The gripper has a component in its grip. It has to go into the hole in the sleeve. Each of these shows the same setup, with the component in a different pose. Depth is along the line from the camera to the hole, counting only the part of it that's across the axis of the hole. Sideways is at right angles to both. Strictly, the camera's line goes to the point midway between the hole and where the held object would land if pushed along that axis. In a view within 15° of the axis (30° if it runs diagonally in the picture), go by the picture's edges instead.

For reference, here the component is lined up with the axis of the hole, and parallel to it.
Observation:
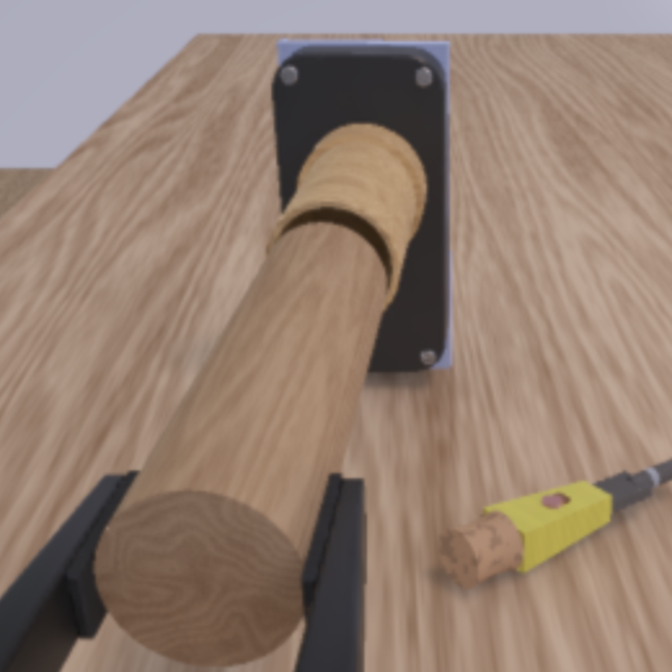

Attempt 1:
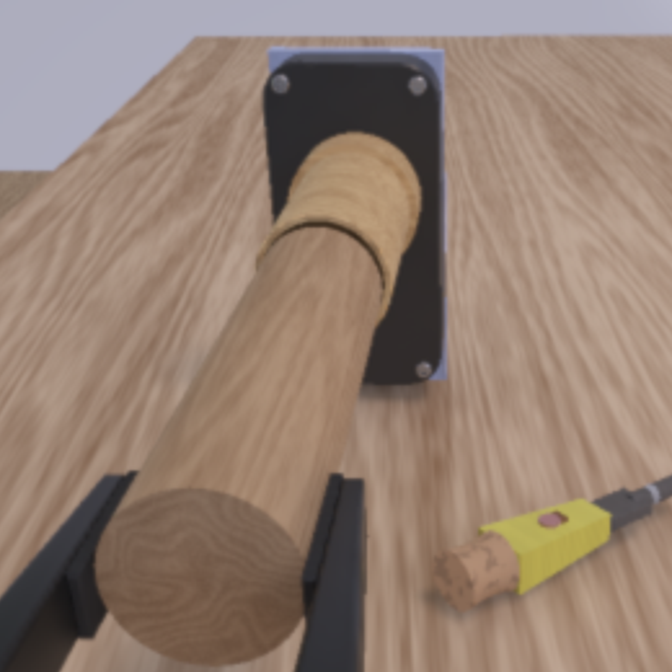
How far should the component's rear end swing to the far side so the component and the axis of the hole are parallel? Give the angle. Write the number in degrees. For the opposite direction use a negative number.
+1
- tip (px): x=320, y=288
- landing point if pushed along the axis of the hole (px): x=322, y=282

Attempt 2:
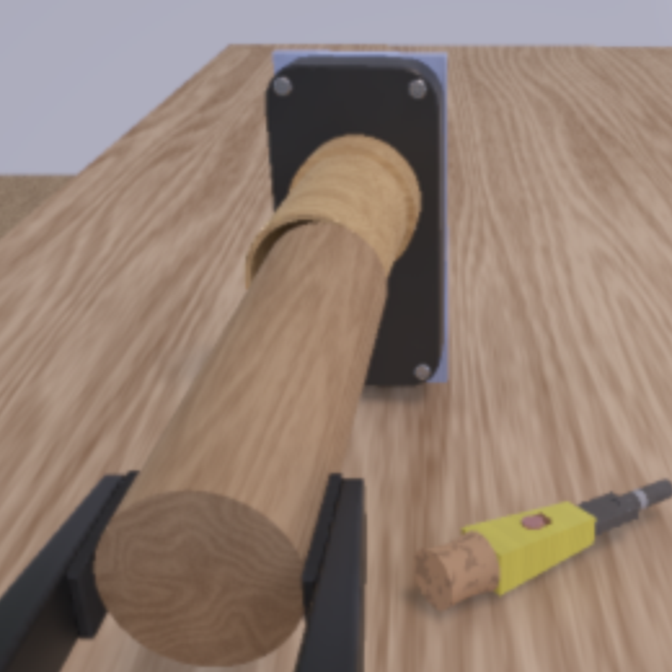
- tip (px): x=325, y=284
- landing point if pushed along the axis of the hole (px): x=330, y=275

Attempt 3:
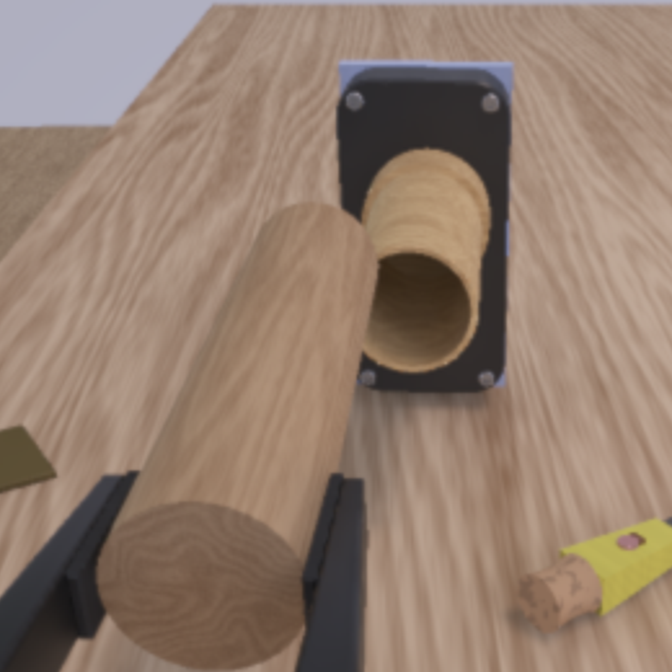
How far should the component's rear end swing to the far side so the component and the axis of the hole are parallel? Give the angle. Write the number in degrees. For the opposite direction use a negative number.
0
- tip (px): x=315, y=263
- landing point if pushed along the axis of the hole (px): x=319, y=255

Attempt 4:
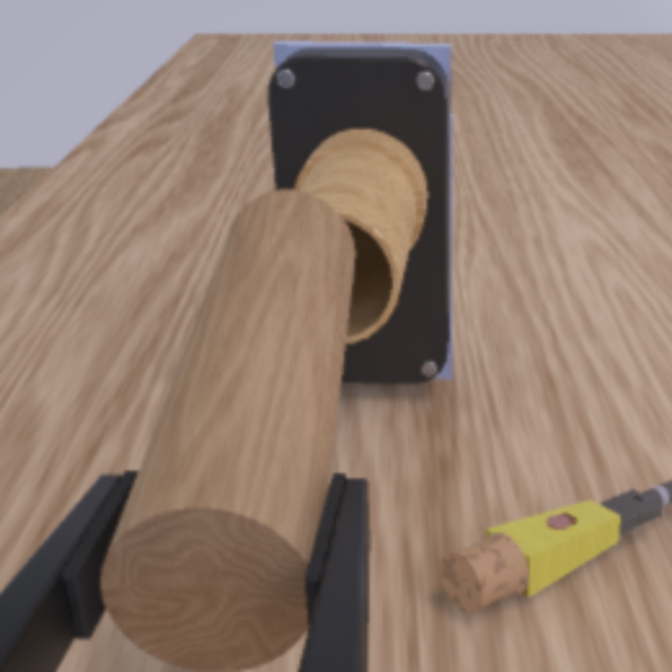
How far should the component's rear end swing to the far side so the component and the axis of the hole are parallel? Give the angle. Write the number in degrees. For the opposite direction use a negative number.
-2
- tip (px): x=291, y=252
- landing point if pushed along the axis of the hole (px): x=292, y=250

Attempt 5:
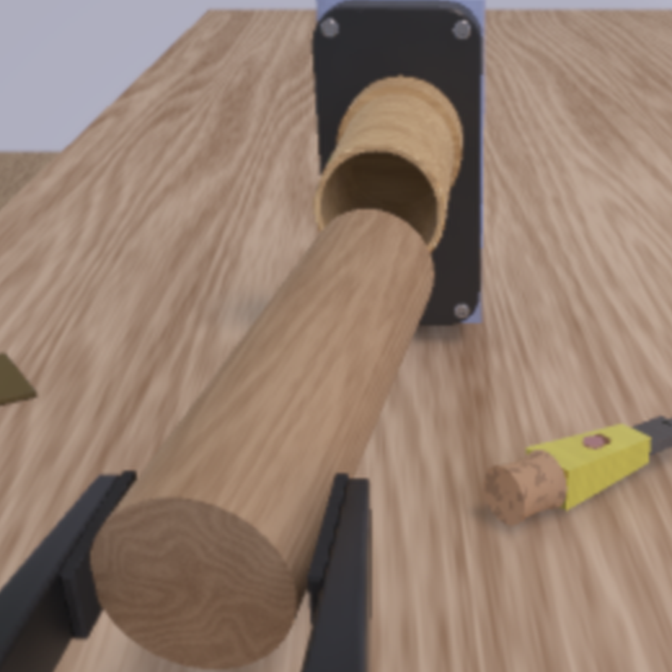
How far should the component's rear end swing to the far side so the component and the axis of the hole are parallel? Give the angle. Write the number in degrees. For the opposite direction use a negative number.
-3
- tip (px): x=372, y=271
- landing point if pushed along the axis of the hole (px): x=382, y=237

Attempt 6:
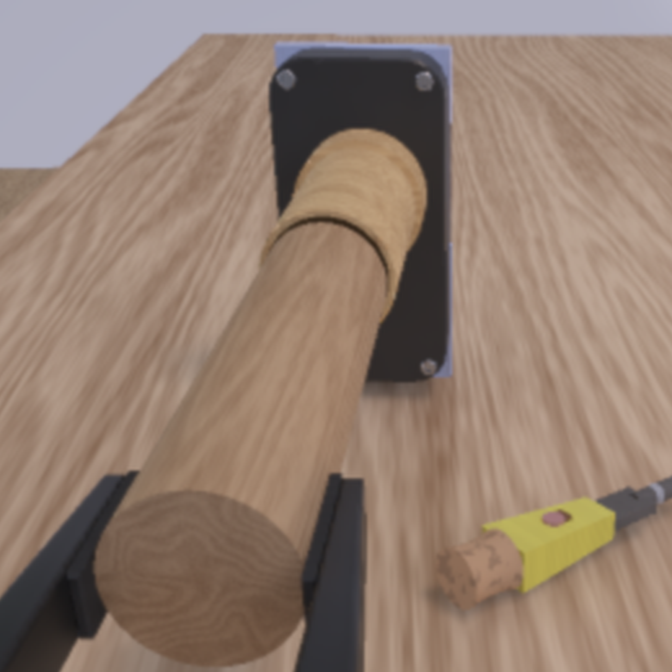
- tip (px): x=325, y=284
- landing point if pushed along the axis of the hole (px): x=327, y=279

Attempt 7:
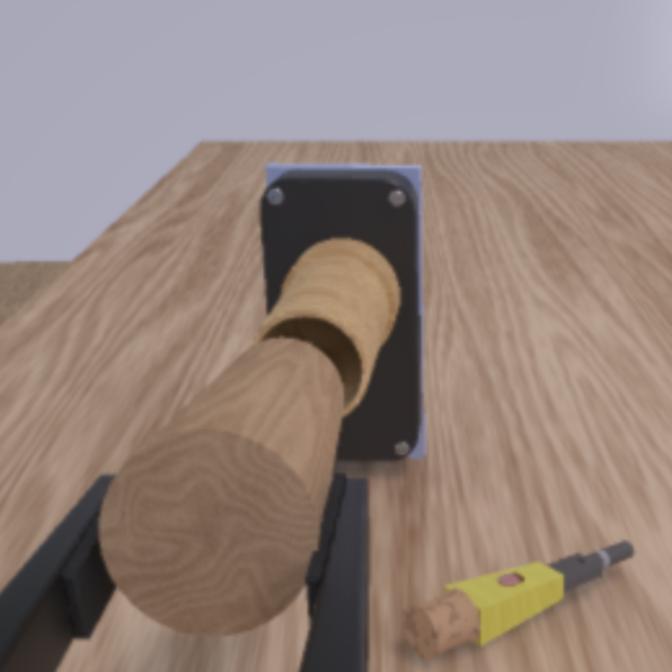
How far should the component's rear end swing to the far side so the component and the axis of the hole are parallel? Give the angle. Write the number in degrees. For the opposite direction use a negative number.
+13
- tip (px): x=284, y=397
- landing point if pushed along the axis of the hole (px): x=304, y=357
